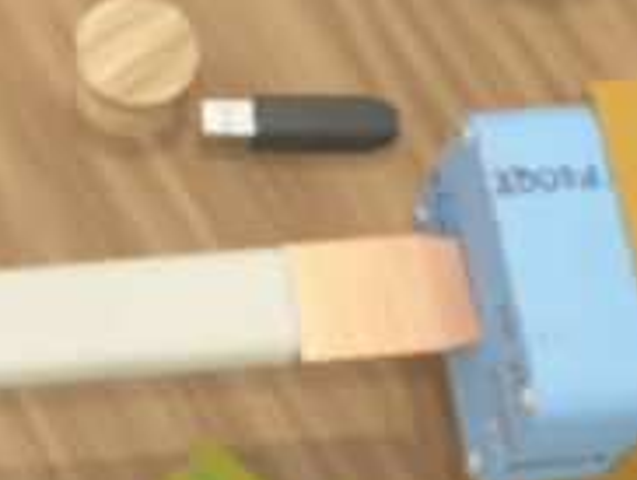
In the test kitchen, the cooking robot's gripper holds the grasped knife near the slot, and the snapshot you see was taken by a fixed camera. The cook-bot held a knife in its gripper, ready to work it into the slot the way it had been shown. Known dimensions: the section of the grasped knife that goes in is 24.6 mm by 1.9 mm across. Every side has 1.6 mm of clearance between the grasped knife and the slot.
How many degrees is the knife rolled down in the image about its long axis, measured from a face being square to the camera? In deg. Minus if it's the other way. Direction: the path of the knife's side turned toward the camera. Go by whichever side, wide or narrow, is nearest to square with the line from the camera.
-20
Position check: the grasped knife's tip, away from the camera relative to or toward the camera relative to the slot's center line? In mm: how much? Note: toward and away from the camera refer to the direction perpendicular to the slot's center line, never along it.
Can't tell exactly from this view: probably between 10.0 mm toward and 1.0 mm away. A closer look or another angle would help.
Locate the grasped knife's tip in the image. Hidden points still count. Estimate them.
(469, 289)
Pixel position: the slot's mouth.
(460, 259)
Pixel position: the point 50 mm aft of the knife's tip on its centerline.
(225, 309)
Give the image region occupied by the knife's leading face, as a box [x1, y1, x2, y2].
[457, 240, 480, 340]
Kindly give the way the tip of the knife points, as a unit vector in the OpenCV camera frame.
[1.00, -0.08, 0.05]
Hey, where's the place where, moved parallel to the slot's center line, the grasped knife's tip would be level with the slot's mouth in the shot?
(469, 289)
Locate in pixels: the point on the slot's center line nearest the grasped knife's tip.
(459, 259)
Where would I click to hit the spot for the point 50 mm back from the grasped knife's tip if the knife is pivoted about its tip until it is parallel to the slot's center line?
(225, 309)
